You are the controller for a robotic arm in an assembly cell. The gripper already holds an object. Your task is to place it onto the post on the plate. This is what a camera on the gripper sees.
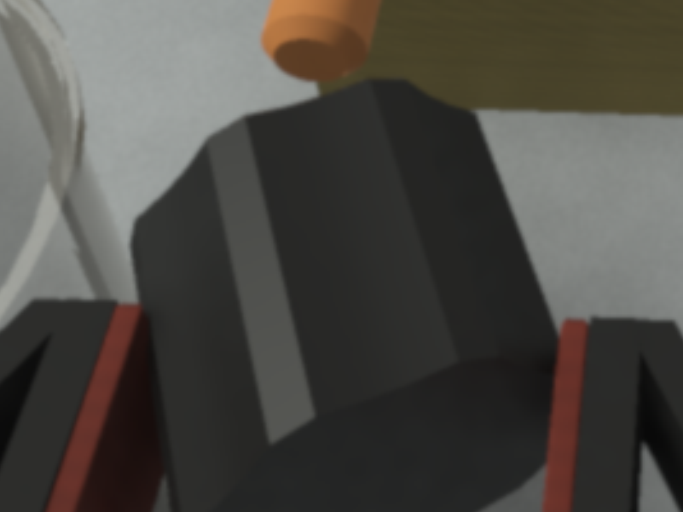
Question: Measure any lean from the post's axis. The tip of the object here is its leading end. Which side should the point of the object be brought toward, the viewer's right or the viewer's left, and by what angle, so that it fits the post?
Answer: The viewer's right, 25°
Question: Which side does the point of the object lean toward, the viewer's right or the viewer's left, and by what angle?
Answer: The viewer's left, 25°
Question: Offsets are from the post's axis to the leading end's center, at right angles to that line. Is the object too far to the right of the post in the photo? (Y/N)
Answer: Y
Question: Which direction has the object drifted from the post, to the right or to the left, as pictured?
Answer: It has drifted to the right.
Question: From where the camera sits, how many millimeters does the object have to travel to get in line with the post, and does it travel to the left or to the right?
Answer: 2.2 mm, to the left
